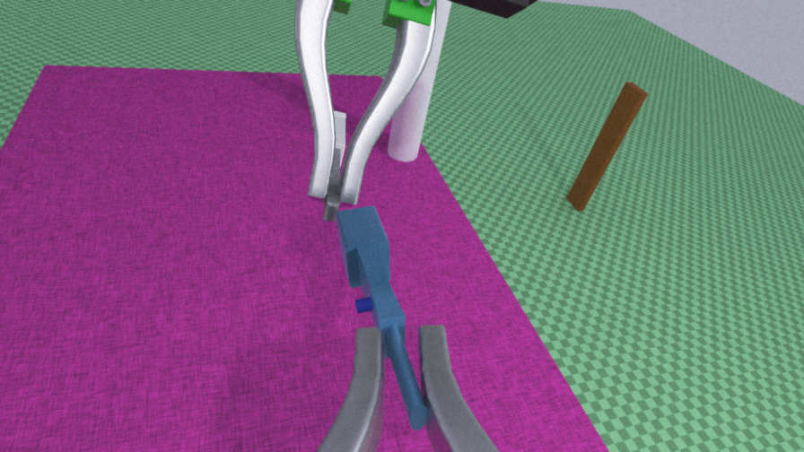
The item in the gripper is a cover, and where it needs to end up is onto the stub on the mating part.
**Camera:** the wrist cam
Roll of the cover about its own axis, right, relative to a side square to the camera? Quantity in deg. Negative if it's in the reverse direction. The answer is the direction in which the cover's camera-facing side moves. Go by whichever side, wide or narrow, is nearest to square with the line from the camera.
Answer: 10
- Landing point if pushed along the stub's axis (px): x=356, y=221
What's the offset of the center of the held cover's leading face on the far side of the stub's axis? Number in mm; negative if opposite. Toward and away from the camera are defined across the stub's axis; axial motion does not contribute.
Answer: 4
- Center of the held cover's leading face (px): x=356, y=227
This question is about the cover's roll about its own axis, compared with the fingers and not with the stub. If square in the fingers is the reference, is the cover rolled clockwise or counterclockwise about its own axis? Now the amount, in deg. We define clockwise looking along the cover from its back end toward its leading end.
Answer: Clockwise, 1°
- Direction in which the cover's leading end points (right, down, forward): [-0.26, -0.57, 0.78]
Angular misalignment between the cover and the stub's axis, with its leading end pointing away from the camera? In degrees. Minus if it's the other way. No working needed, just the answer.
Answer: -3
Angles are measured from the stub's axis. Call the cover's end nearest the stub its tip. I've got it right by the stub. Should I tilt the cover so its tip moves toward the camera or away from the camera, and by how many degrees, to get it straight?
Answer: Tip away from the camera, 3°
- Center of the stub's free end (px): x=331, y=213
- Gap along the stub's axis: 5 mm
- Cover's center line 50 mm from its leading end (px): x=385, y=317
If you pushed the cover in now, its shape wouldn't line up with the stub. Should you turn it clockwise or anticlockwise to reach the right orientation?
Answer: Turn it clockwise.
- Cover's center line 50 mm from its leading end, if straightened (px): x=360, y=313
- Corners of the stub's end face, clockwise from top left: x=329, y=206, x=336, y=207, x=332, y=221, x=325, y=220
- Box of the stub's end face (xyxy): [325, 206, 336, 221]
